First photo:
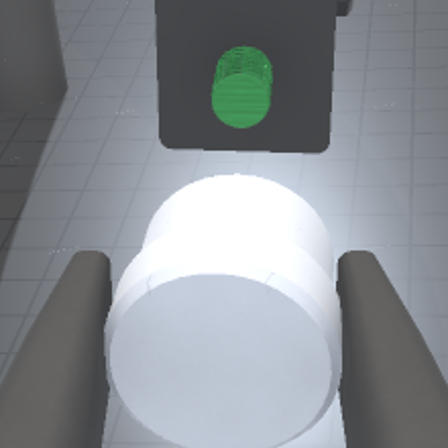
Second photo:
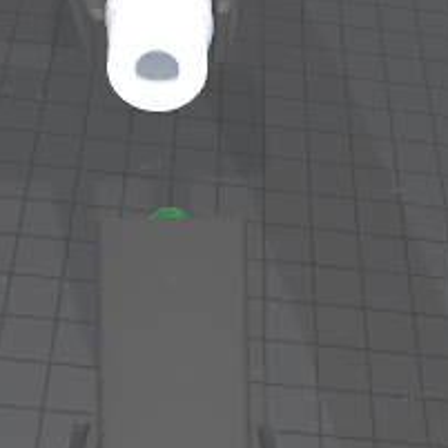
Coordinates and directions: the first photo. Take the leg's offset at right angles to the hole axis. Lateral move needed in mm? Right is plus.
3.9 mm
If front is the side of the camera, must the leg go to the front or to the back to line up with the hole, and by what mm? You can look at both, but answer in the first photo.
To the front, 0.7 mm.
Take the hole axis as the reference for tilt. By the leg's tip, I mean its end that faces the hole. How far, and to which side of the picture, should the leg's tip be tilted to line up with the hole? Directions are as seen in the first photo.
2° to the left
